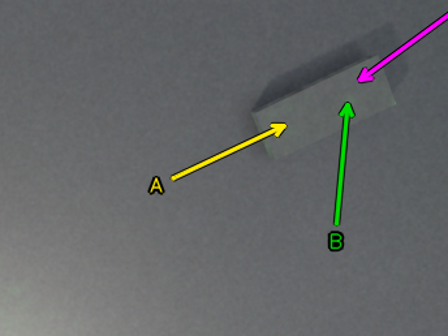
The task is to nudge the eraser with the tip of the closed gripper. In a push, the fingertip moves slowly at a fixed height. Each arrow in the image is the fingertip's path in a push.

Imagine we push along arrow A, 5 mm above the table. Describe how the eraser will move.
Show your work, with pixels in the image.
The push goes from (173, 178) to (283, 125).
In the image, it goes mostly right.
The center of mass is at (321, 108).
The push's line passes through the center of mass.
Pushing right, through the center of mass, slides it with almost no turn.
Answer: It slides along with almost no turn.
